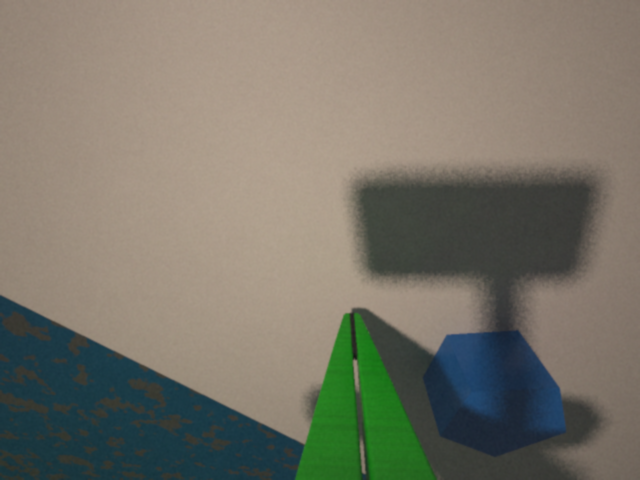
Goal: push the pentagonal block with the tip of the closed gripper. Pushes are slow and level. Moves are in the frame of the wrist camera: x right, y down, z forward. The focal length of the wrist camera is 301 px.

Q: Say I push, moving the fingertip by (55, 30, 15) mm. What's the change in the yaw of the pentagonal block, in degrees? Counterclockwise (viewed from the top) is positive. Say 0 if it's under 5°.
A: 0

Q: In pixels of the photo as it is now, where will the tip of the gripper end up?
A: (466, 372)

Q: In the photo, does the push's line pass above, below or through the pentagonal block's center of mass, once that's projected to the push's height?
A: Through it

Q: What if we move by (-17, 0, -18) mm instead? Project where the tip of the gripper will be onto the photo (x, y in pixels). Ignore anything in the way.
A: (310, 328)
